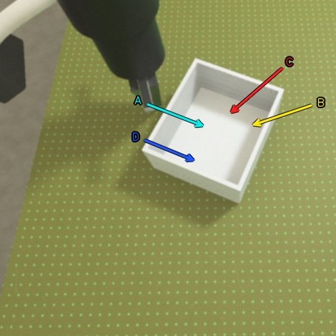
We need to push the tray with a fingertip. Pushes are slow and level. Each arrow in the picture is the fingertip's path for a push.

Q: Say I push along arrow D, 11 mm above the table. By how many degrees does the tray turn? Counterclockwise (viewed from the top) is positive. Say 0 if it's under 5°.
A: 29
